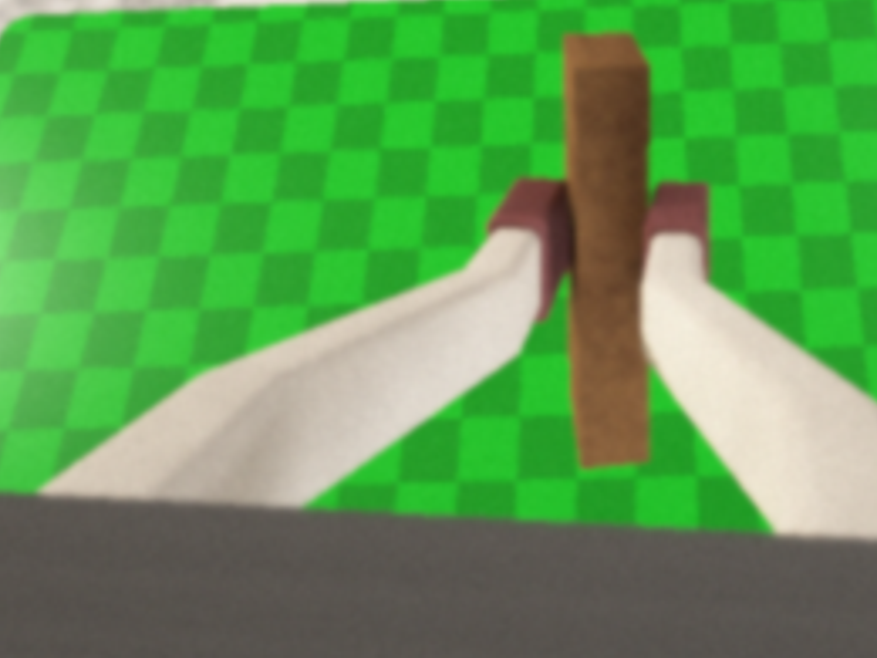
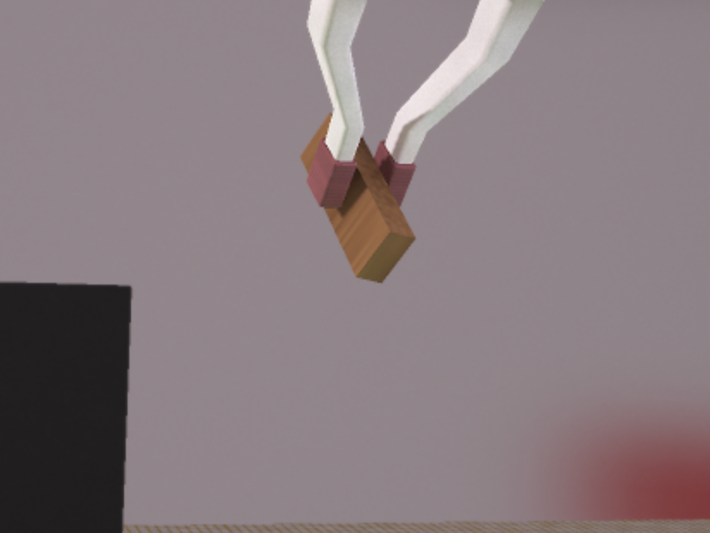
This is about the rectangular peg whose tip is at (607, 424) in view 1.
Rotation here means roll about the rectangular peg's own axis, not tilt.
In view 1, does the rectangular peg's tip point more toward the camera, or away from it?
Away
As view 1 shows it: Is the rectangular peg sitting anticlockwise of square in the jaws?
Yes
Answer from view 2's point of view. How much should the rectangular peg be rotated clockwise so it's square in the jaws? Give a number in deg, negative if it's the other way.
-14
